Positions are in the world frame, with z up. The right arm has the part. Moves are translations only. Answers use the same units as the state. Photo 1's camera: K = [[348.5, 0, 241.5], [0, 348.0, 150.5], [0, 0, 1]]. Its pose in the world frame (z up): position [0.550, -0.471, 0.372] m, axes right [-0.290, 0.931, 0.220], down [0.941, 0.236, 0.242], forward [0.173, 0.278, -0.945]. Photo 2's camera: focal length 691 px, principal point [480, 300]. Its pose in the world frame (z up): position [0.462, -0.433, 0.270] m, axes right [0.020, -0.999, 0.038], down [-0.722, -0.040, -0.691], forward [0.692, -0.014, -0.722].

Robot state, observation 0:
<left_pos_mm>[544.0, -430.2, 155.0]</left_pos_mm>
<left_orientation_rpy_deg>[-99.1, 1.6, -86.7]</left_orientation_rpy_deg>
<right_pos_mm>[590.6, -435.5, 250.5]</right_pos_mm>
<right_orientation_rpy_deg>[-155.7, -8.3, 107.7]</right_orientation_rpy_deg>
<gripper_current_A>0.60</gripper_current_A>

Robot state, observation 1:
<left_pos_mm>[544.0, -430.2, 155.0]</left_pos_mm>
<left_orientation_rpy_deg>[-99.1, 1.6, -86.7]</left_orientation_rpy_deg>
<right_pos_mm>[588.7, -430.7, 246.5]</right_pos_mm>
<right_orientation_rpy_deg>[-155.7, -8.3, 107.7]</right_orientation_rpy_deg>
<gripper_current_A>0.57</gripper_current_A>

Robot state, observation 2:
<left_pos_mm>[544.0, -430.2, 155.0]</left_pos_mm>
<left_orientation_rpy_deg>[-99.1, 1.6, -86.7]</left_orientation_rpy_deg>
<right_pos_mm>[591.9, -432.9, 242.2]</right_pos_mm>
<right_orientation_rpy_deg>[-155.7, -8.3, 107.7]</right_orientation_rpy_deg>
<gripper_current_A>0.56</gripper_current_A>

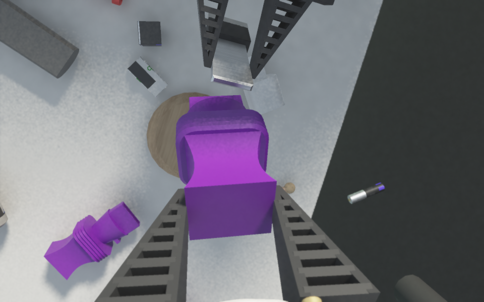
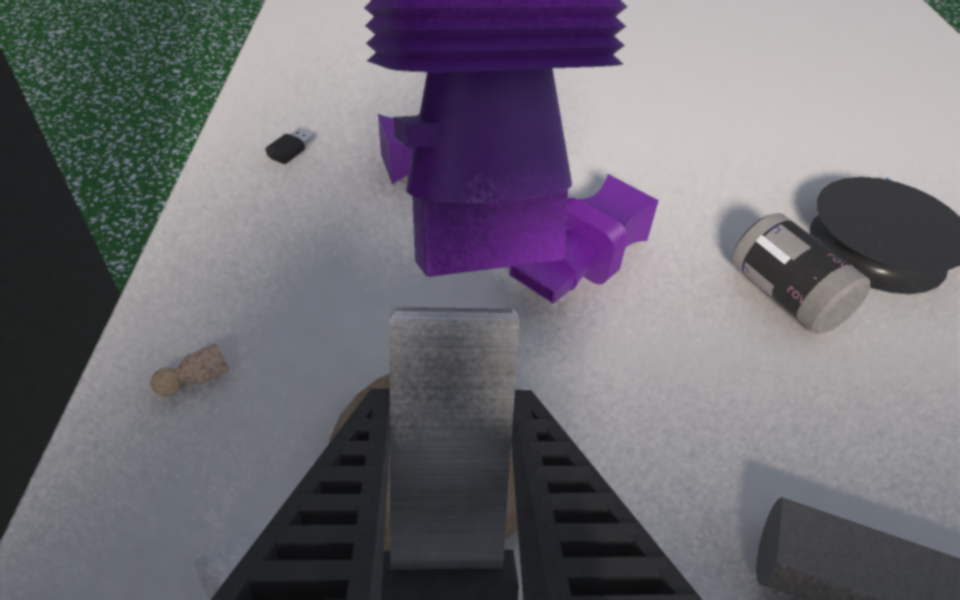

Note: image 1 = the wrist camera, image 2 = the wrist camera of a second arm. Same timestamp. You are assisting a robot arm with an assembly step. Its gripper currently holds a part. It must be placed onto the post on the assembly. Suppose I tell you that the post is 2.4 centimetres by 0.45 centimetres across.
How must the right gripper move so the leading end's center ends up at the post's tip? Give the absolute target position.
[579.0, -426.4, 241.5]
